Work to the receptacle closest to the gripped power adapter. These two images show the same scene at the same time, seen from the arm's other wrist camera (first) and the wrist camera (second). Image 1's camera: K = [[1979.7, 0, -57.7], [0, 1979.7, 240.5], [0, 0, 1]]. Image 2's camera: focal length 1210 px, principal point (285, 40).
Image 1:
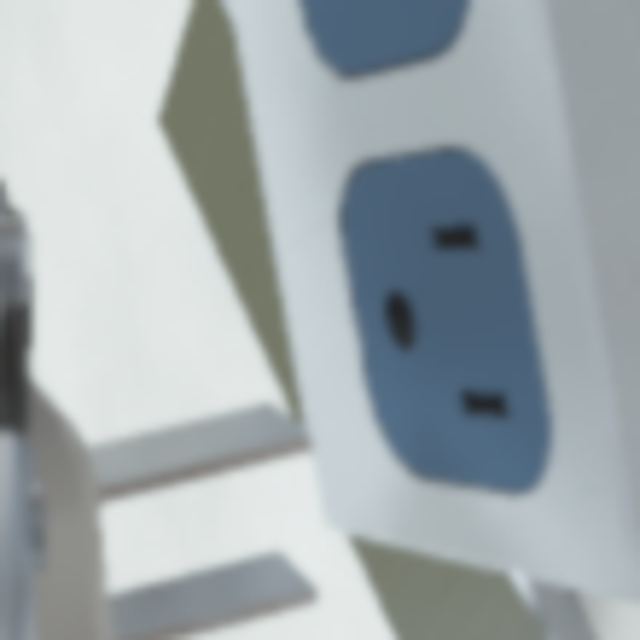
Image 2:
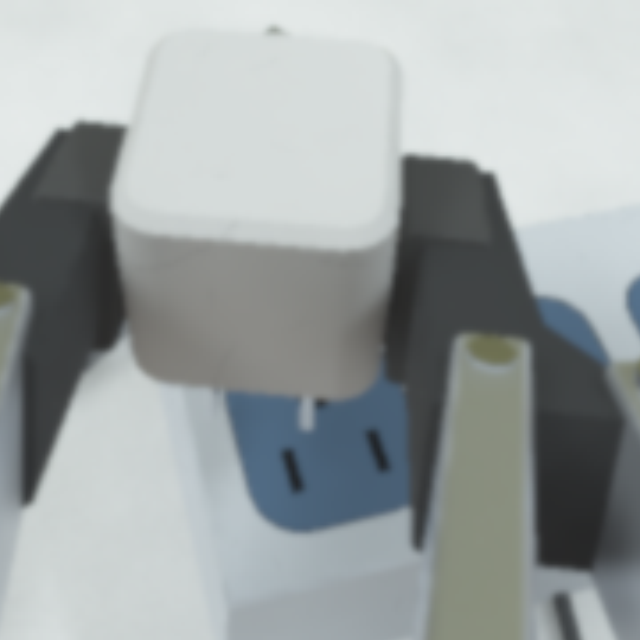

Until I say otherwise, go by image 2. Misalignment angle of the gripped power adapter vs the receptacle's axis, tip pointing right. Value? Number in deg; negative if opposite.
2
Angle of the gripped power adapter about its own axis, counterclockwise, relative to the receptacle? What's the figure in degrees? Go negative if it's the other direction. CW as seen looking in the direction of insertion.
-21
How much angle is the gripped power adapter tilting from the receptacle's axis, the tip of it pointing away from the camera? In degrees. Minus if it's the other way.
0
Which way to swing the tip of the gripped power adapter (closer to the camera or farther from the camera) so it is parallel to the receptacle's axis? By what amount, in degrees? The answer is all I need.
0 degrees
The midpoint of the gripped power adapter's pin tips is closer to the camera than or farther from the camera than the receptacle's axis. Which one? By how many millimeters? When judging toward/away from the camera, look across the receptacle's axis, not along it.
1.1 mm closer
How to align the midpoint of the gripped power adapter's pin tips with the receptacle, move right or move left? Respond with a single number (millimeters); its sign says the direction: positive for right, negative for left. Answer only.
9.2
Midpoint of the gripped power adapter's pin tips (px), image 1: (268, 471)
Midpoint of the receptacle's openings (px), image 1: (435, 320)
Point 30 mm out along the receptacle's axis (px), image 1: (74, 395)
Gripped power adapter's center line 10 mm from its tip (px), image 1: (148, 502)
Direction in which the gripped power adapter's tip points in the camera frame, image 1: [0.95, -0.20, 0.24]
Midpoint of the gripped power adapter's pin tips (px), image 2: (264, 371)
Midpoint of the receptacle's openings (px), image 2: (325, 428)
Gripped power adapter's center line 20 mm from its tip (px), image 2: (264, 282)
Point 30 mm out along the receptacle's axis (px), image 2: (341, 307)
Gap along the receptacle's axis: 15.0 mm
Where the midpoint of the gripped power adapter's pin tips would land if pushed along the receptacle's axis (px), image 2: (261, 428)
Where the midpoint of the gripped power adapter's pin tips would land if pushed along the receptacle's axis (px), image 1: (442, 433)
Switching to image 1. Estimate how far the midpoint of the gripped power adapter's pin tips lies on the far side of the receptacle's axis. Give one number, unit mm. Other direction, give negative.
3.4
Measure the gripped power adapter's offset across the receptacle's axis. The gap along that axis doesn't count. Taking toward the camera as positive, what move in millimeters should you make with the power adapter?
3.4 mm
